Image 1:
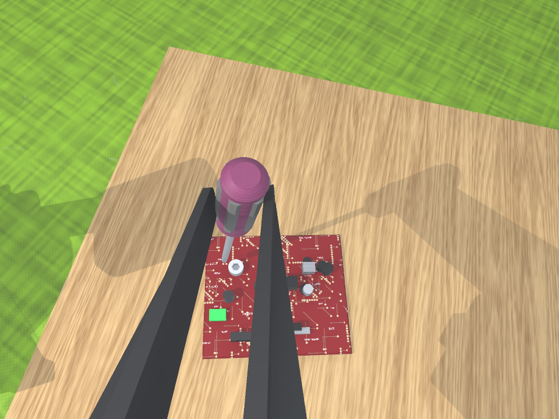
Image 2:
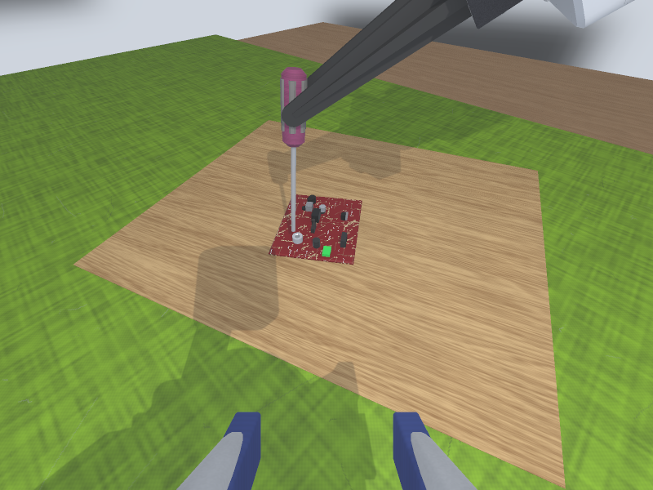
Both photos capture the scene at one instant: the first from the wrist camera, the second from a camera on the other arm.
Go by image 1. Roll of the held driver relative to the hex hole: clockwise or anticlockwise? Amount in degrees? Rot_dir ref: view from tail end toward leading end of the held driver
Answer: Unclear from this view: somewhere between 35 deg clockwise and 6 deg anticlockwise. A closer look or another angle would help.
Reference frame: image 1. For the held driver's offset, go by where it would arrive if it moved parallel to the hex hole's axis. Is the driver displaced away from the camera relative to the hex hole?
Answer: Yes
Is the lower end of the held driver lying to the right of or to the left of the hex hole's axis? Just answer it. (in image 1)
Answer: Left
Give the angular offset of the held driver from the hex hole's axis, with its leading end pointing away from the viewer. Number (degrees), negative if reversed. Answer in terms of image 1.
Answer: 5
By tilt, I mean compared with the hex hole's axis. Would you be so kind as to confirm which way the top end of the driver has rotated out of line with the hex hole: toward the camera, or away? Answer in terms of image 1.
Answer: Toward
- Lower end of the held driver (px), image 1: (224, 259)
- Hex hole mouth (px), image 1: (235, 266)
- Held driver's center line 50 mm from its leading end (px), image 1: (230, 235)
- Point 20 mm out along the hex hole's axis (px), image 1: (234, 256)
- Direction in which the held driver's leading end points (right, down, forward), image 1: [-0.18, 0.33, 0.93]
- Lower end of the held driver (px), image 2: (293, 230)
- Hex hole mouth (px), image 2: (297, 236)
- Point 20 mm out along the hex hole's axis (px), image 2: (295, 217)
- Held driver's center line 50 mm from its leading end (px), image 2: (293, 173)
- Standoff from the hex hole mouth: 11.2 mm
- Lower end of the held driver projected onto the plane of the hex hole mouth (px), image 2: (294, 240)
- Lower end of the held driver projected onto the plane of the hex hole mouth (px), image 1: (225, 265)
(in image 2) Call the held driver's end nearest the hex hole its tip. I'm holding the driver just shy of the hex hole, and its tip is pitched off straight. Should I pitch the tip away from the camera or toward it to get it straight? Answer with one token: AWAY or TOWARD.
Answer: AWAY
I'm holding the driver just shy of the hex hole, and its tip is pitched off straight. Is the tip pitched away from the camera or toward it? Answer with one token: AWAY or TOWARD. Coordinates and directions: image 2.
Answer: TOWARD
